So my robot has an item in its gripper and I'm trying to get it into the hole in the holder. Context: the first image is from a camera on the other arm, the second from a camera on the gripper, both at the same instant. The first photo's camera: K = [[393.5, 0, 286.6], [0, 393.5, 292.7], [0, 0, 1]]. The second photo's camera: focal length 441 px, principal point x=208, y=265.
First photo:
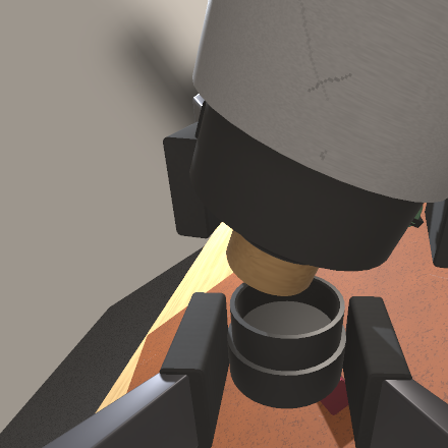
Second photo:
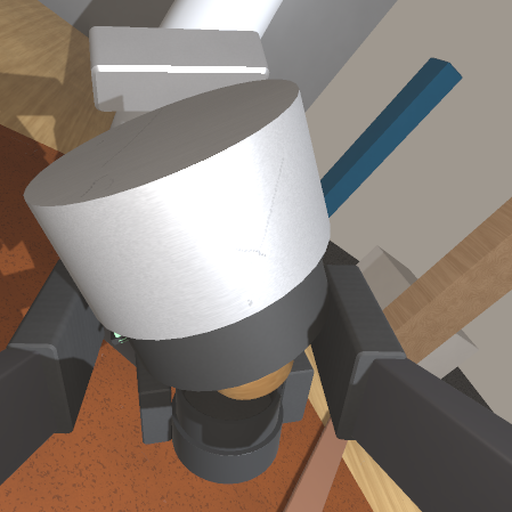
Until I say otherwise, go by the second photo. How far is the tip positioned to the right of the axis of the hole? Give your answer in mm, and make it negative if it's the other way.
6.3
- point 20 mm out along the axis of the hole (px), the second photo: x=231, y=327
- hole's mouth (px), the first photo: x=287, y=300
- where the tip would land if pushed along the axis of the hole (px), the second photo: x=249, y=387
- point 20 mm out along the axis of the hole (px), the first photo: x=289, y=234
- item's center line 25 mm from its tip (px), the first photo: x=304, y=184

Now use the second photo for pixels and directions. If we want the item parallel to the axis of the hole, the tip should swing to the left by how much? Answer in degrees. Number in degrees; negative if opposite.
20

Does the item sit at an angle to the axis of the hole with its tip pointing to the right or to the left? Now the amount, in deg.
20° right
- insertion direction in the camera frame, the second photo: [-0.02, 0.86, 0.52]
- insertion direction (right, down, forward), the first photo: [-0.02, 0.82, 0.57]

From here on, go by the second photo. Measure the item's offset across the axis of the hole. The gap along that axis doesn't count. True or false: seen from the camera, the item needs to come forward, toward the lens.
False
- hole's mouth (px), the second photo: x=228, y=380
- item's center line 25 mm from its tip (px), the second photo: x=223, y=297
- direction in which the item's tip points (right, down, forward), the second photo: [0.33, 0.81, 0.49]

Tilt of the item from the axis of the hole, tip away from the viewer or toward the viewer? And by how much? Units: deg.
3° away
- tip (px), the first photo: x=268, y=266
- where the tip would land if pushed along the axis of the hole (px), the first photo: x=268, y=292
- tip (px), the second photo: x=251, y=366

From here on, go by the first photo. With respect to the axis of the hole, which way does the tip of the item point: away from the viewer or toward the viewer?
away

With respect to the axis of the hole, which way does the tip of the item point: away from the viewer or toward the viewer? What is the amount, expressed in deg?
4° away

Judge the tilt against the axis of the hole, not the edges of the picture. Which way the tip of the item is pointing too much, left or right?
It points too much to the left.

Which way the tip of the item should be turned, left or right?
It should be turned to the right.
